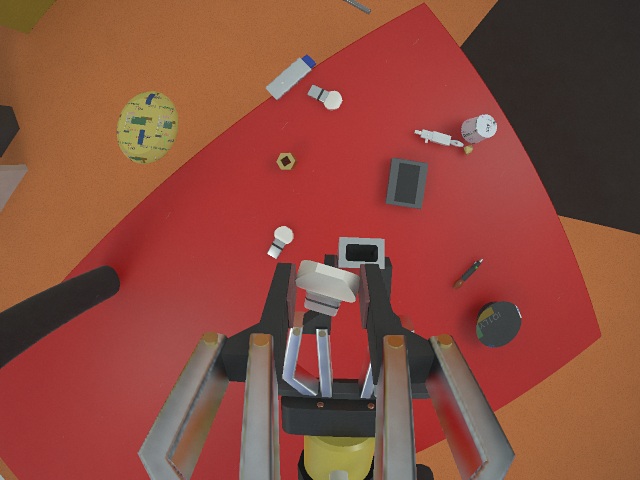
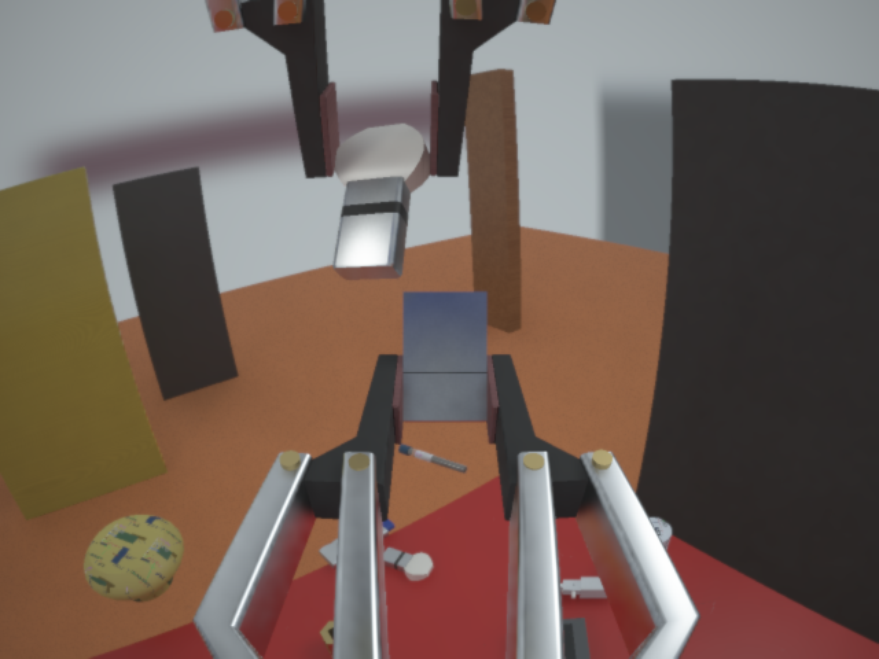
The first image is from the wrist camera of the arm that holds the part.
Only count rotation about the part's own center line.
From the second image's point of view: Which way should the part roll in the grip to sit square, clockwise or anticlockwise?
Clockwise

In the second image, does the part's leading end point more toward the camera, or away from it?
Toward
